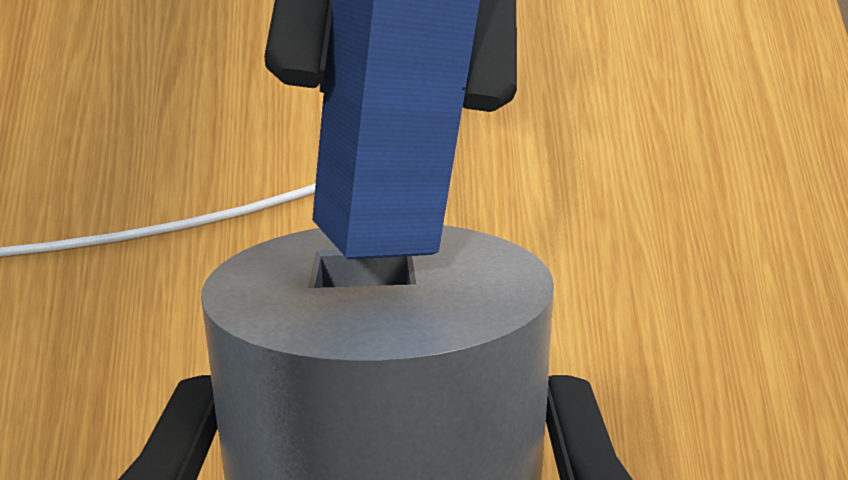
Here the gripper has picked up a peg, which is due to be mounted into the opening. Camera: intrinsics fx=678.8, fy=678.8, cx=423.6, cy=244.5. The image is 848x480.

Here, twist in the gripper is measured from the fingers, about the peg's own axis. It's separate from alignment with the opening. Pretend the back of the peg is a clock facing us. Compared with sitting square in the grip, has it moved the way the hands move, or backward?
It has moved backward, 23°.
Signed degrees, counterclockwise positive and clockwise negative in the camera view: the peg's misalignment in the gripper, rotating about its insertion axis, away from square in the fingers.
23°
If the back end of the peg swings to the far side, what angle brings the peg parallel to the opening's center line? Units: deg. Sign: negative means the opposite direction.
2
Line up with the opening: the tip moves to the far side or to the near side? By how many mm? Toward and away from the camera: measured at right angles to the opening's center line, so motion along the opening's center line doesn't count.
6 mm to the far side
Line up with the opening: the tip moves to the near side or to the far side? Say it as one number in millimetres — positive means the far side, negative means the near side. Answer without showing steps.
6
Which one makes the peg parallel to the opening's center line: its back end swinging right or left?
Left
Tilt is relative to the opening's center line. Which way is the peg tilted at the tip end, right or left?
Left
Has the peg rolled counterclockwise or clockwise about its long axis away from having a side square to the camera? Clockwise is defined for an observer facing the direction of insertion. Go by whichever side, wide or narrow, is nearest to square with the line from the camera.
Counterclockwise
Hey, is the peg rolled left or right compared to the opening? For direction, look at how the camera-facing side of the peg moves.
Right
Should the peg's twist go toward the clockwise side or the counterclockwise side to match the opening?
clockwise
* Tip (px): (373, 240)
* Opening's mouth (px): (363, 266)
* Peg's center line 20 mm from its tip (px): (391, 96)
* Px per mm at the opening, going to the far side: 2.4
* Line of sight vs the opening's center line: 68°
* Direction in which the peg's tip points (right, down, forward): [-0.14, 0.92, 0.35]
